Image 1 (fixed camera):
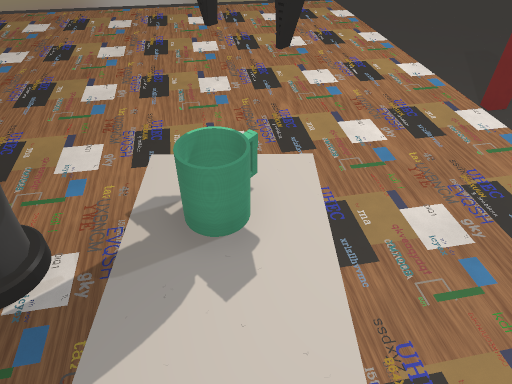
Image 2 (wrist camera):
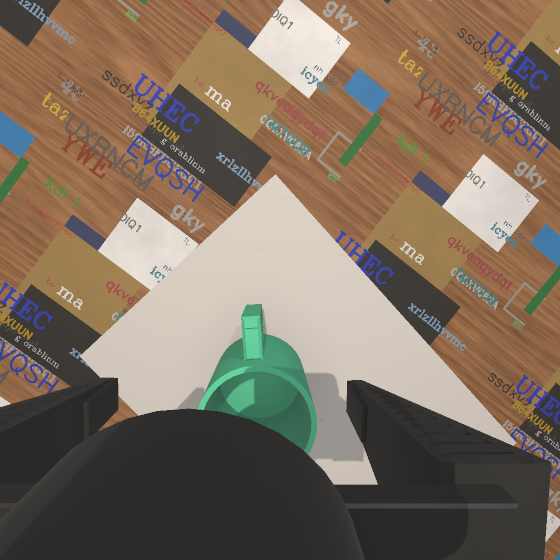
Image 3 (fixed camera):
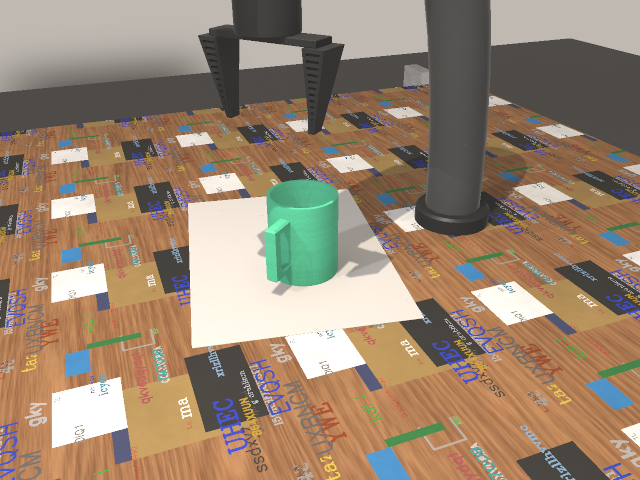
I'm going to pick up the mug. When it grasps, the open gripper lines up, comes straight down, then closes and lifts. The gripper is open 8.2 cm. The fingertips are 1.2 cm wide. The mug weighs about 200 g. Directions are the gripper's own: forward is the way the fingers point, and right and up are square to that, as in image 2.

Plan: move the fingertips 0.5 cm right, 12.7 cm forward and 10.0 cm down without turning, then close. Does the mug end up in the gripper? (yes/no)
no

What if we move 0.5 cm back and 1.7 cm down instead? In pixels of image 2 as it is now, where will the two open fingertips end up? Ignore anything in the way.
(113, 448) and (347, 449)

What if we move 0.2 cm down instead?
(120, 397) and (347, 399)
